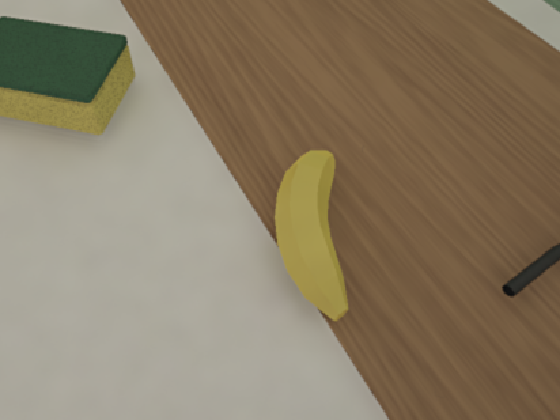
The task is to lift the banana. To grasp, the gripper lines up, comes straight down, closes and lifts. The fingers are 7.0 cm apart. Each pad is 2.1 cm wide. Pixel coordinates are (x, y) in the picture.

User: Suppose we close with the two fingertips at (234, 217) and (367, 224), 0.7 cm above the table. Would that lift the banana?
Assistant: Yes
